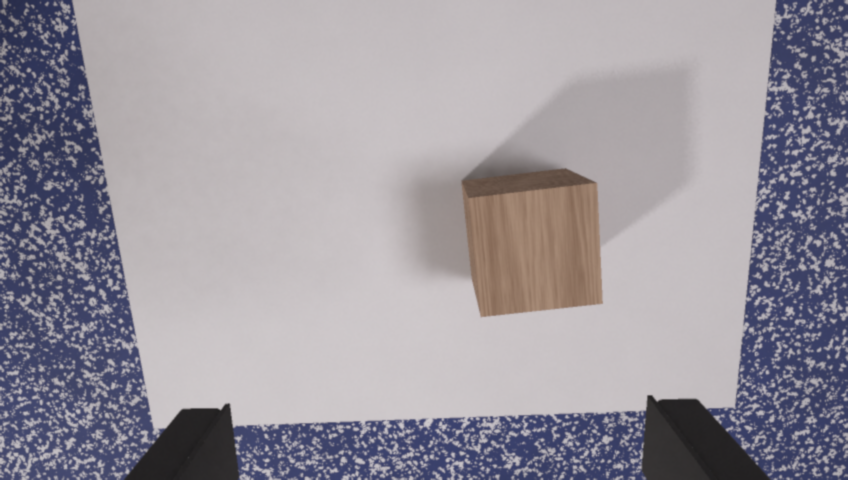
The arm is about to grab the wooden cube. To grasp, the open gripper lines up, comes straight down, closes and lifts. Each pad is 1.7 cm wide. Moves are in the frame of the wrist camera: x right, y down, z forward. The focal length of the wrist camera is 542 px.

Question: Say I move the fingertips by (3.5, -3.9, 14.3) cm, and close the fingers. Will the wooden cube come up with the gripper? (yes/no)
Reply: yes

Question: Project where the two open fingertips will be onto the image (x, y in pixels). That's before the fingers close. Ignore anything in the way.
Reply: (418, 242) and (593, 238)

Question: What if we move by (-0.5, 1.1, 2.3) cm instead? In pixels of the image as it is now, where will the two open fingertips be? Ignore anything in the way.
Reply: (247, 452) and (583, 446)
